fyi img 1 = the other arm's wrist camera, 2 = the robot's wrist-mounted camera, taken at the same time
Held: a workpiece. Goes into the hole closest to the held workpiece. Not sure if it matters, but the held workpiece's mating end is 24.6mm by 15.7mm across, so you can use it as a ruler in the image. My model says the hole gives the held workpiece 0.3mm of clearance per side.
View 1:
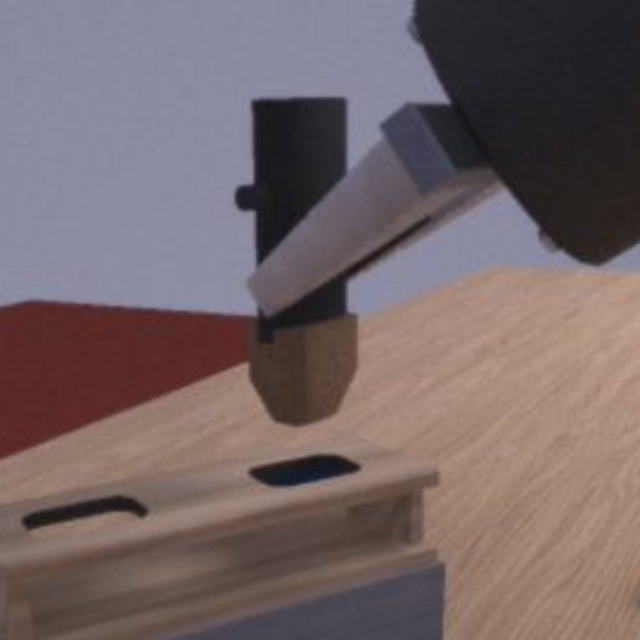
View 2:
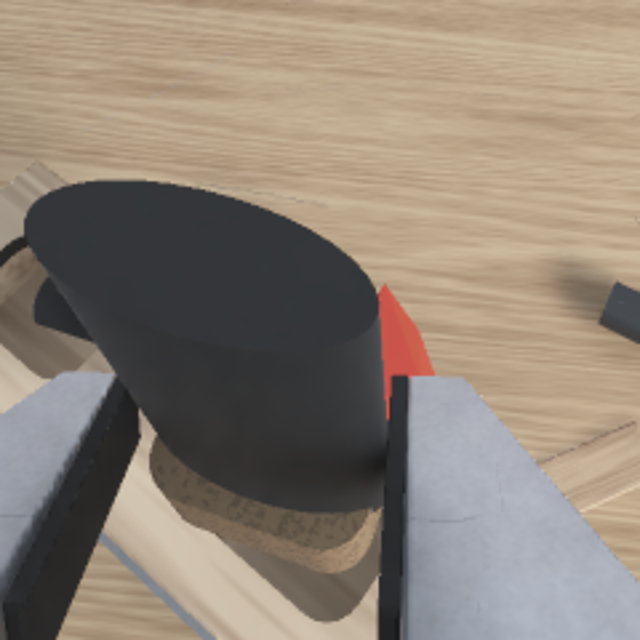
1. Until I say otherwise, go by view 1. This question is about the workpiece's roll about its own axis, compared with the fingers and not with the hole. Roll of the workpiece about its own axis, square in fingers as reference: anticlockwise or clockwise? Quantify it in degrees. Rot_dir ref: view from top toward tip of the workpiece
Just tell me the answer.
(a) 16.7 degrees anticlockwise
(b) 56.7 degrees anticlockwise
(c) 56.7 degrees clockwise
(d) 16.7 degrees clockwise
d
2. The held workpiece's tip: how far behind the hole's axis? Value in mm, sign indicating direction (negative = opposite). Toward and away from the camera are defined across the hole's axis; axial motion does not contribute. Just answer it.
0
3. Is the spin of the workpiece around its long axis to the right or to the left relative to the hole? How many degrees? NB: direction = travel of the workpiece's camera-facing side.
18.5 degrees right
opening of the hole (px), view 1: (304, 469)
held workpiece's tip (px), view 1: (304, 416)
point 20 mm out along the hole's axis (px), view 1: (303, 384)
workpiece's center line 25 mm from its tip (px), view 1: (303, 305)
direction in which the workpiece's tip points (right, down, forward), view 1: [0.04, 0.95, 0.31]
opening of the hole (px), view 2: (300, 520)
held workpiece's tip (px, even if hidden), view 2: (290, 498)
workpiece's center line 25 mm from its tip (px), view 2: (267, 438)
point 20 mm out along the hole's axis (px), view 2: (285, 481)
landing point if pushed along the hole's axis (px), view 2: (300, 522)
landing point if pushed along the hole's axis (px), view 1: (305, 469)
